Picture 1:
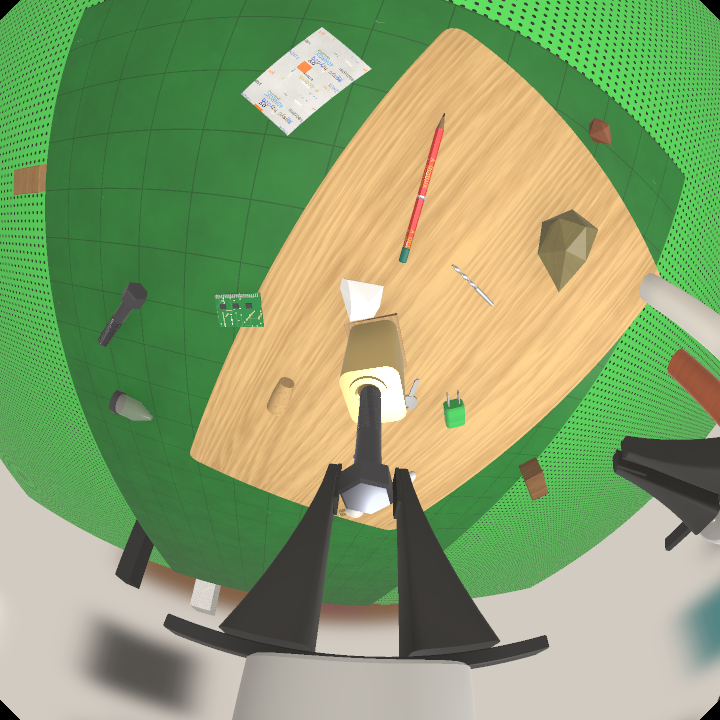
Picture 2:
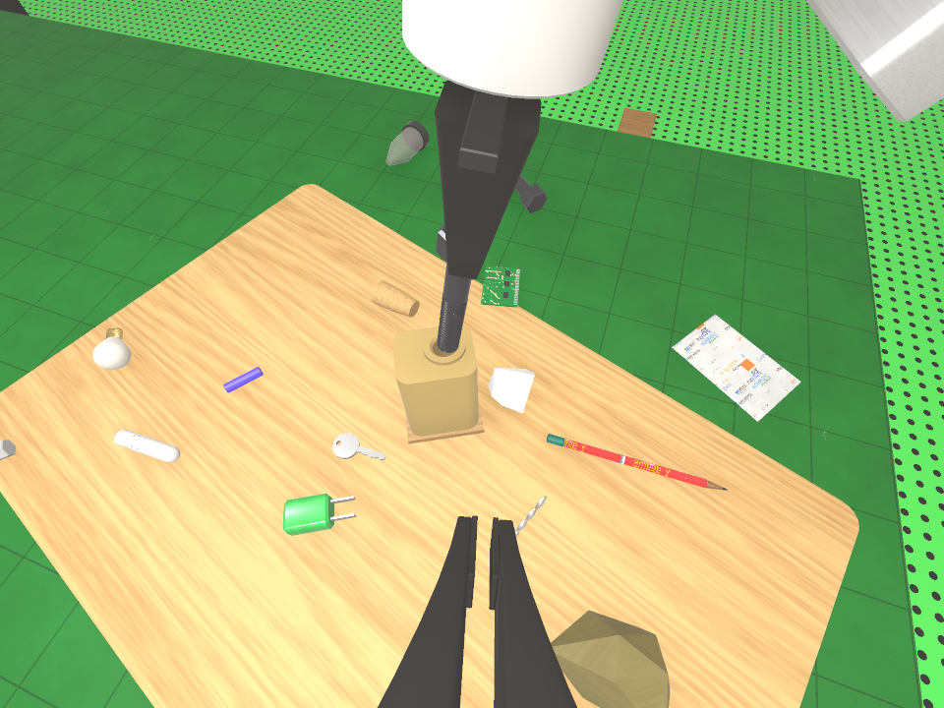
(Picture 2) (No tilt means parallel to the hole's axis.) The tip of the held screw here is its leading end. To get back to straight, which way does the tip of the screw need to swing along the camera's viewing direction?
Toward the camera
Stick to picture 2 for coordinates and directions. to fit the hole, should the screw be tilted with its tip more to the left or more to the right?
right
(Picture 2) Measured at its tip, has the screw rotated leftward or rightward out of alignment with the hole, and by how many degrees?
Leftward, 9°
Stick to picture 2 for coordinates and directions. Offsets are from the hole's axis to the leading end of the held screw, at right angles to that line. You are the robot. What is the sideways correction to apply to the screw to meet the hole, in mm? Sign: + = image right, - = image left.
-2.7 mm
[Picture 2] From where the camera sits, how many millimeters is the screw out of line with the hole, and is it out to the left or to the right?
2.7 mm, to the right
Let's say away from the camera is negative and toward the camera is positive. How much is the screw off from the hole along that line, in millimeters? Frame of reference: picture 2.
+2.6 mm
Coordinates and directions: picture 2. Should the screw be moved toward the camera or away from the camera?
away from the camera
